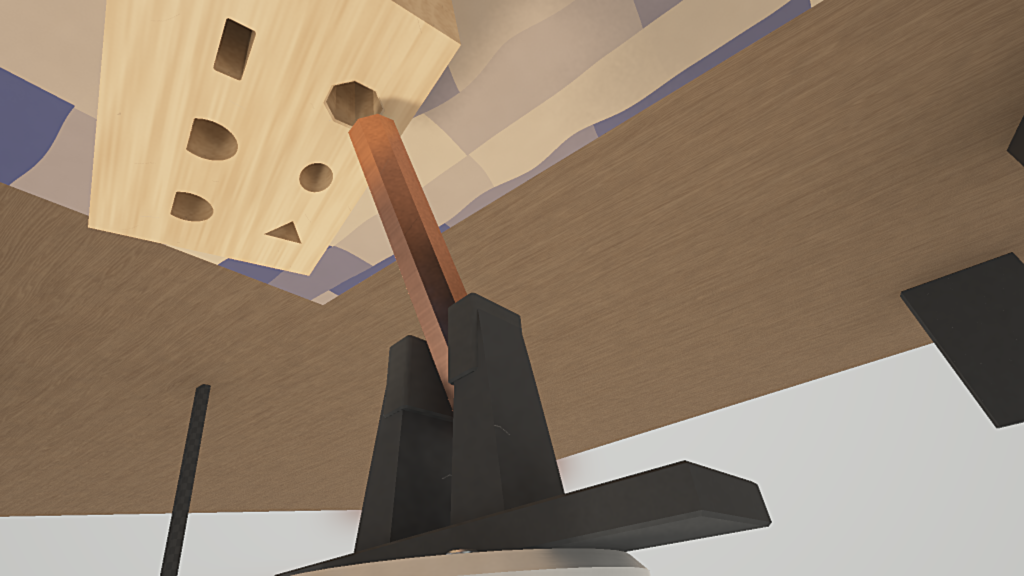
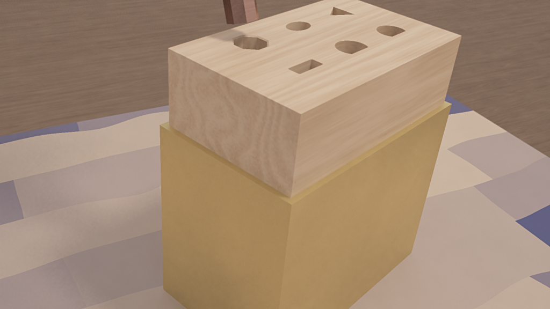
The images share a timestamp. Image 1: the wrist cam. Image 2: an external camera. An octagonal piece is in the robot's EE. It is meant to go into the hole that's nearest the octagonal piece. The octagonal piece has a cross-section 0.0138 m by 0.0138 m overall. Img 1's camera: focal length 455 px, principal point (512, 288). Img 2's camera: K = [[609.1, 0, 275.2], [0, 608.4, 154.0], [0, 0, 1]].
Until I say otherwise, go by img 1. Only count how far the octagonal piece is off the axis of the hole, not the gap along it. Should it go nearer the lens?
Yes
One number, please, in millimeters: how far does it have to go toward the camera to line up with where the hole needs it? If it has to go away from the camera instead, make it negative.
+2.5 mm
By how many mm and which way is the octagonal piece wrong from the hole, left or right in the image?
5.2 mm right
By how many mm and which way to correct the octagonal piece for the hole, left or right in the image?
5.2 mm left
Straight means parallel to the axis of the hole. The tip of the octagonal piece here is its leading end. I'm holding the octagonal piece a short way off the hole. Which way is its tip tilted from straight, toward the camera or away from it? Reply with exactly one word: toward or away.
toward
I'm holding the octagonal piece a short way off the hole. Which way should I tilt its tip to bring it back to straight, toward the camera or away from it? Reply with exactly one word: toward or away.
away
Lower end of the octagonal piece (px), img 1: (372, 132)
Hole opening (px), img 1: (354, 106)
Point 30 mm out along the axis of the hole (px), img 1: (354, 176)
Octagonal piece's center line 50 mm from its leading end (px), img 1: (428, 272)
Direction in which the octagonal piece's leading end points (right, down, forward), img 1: [-0.40, -0.86, 0.32]
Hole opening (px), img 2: (250, 42)
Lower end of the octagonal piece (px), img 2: (242, 20)
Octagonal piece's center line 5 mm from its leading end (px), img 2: (241, 9)
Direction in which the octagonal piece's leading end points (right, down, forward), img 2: [0.14, 0.92, 0.36]
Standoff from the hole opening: 8.2 mm
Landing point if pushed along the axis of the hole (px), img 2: (241, 38)
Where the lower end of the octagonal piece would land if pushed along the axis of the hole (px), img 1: (372, 115)
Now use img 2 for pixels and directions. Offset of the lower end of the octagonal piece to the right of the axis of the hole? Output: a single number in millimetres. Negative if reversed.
-4.1
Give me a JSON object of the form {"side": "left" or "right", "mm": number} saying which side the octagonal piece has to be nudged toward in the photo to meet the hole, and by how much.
{"side": "right", "mm": 4.1}
